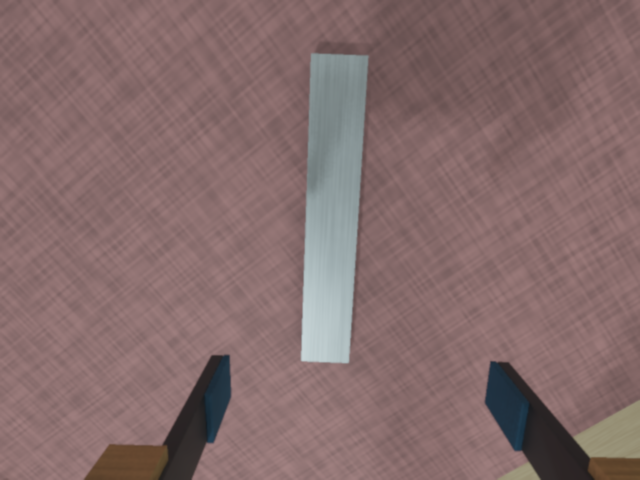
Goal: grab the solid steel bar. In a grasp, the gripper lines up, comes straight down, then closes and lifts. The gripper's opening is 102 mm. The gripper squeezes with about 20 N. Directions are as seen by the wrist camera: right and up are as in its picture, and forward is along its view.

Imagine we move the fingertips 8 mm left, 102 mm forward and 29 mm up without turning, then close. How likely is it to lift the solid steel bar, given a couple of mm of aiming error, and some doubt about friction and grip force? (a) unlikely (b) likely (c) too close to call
a

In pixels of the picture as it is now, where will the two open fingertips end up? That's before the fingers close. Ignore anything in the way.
(254, 277) and (406, 281)
